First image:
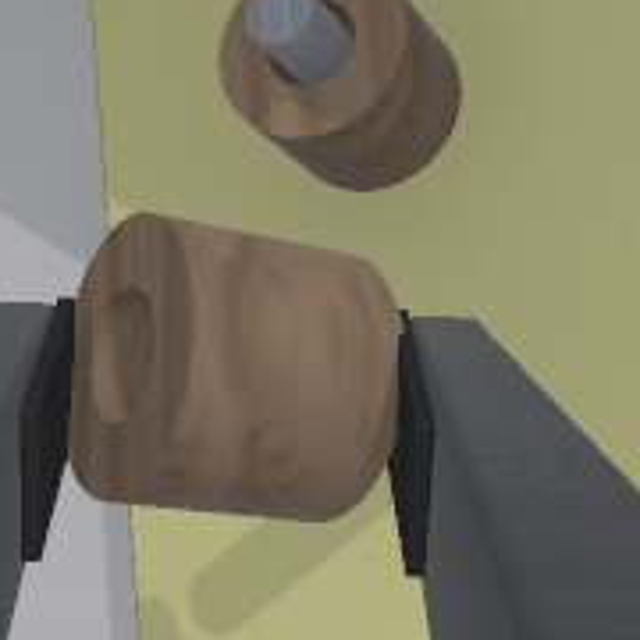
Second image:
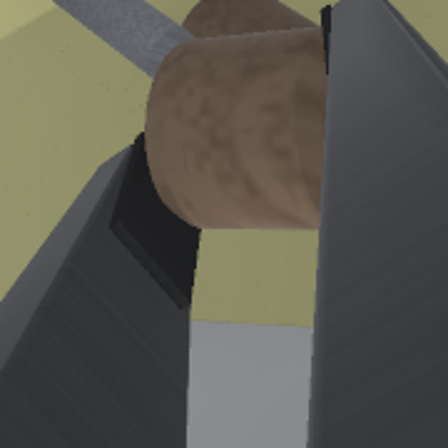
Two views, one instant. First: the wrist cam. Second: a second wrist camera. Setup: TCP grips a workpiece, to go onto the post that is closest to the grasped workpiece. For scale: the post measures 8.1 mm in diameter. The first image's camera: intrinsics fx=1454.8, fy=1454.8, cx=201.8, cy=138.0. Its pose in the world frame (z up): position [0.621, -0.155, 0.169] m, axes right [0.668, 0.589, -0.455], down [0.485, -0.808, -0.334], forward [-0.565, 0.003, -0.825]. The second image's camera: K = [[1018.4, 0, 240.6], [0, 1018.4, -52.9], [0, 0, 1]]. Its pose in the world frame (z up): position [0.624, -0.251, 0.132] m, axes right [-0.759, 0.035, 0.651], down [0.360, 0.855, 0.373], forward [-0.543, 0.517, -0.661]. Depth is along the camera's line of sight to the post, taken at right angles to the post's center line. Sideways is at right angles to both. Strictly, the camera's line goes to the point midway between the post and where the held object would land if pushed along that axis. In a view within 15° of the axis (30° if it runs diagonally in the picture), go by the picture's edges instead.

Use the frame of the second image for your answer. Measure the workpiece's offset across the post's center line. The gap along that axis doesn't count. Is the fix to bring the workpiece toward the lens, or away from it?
Away from the lens, 2.8 mm.
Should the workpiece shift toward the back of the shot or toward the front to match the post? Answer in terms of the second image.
Toward the back
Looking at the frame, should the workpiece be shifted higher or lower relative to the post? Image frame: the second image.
Higher
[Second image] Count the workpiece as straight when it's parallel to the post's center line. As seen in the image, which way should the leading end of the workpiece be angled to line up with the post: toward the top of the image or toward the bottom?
top
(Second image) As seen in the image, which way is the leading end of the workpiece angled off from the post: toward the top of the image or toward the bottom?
bottom
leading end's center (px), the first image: (326, 385)
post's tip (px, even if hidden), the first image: (329, 384)
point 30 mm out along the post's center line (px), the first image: (185, 311)
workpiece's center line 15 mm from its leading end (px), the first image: (176, 362)
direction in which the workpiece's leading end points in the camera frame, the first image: [0.86, 0.20, 0.46]
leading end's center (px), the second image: (199, 132)
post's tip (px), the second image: (171, 55)
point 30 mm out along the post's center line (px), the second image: (325, 168)
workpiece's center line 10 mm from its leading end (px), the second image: (268, 129)
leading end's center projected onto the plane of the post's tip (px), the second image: (134, 81)
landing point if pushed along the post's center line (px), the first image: (383, 414)
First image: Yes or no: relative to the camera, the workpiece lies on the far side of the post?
No
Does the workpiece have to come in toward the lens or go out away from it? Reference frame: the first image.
out
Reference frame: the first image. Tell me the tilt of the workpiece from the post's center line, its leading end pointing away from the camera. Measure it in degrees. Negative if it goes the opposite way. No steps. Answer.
-29
